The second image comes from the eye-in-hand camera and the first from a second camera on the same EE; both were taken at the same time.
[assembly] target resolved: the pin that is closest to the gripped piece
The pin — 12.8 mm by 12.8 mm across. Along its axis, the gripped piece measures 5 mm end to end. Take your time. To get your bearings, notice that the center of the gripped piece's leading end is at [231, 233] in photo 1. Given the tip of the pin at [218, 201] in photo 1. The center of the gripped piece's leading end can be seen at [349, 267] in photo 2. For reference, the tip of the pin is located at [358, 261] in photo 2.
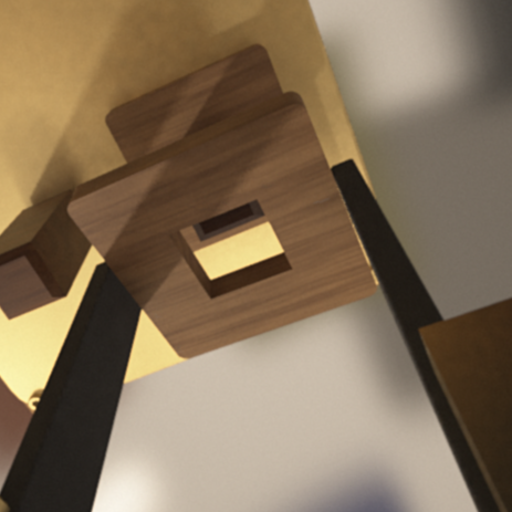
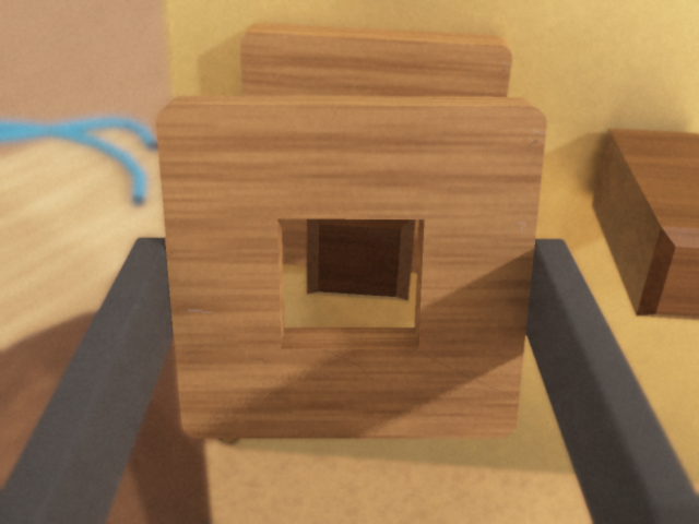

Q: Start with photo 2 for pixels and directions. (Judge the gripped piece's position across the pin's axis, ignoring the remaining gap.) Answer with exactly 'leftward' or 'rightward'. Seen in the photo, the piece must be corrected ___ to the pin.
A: rightward
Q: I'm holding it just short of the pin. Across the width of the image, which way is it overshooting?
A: To the left.
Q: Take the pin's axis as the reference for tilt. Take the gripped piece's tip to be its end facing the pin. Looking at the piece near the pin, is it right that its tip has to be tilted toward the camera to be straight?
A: Yes
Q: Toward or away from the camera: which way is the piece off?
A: Toward the camera
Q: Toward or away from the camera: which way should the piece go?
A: Away from the camera
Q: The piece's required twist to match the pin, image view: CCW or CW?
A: CW
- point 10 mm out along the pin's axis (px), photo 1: [219, 224]
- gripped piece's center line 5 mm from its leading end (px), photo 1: [232, 252]
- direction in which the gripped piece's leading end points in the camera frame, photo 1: [-0.03, -0.57, 0.82]
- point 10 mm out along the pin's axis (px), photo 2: [352, 310]
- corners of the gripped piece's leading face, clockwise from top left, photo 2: [164, 94], [536, 96], [506, 413], [190, 413]
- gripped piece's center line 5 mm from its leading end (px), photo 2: [350, 285]
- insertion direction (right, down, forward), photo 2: [0.07, -0.53, 0.84]
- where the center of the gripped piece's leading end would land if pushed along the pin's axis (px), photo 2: [354, 235]
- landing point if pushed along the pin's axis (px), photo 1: [230, 217]
